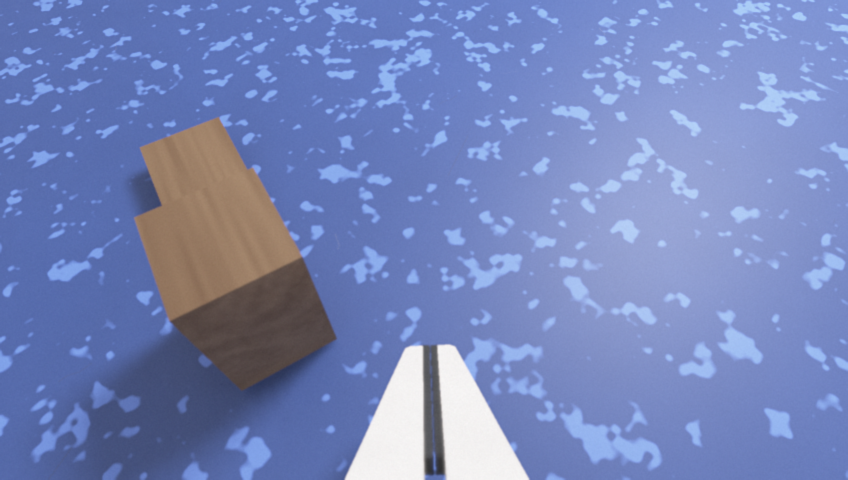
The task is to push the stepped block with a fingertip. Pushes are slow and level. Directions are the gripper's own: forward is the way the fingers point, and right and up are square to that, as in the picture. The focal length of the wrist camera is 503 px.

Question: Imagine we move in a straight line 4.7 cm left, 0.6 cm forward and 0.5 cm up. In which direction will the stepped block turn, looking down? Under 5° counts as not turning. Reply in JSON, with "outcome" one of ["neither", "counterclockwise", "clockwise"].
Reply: {"outcome": "clockwise"}
